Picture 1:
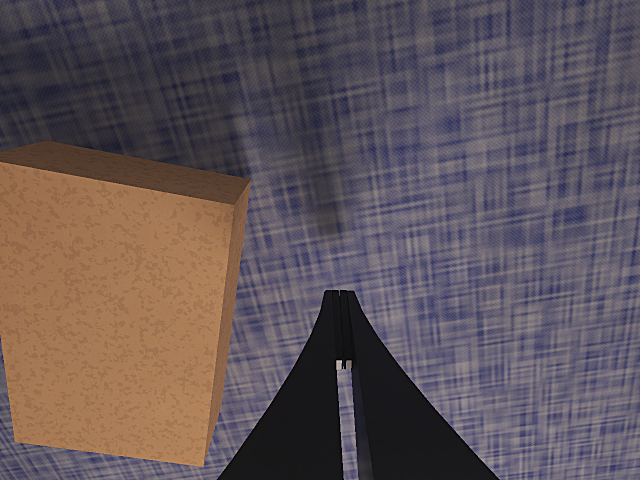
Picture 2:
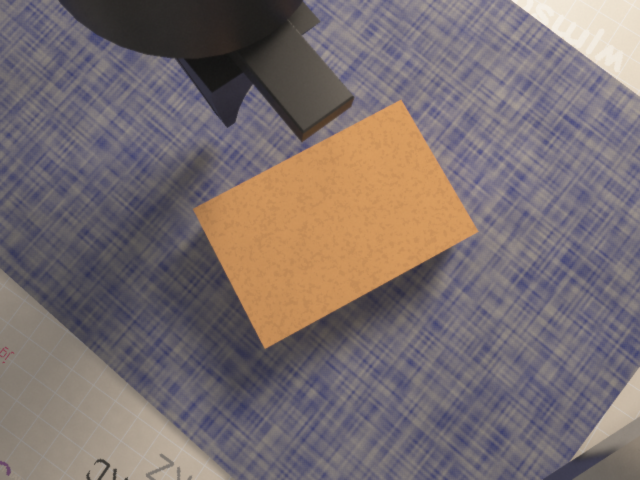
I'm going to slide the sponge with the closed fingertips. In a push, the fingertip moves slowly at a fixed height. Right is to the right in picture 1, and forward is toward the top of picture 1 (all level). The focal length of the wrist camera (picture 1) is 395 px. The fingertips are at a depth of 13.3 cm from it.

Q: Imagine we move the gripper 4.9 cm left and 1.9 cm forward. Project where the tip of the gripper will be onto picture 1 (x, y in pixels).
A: (185, 244)

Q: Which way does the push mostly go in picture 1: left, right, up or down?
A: left

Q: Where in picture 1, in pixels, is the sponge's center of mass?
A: (130, 313)

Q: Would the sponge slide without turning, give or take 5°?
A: No
